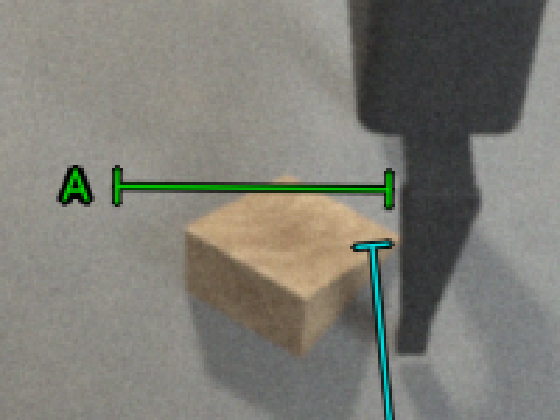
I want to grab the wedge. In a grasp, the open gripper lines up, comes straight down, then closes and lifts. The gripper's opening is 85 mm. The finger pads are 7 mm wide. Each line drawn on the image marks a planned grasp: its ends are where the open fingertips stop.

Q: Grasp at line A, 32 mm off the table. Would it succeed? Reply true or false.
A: false
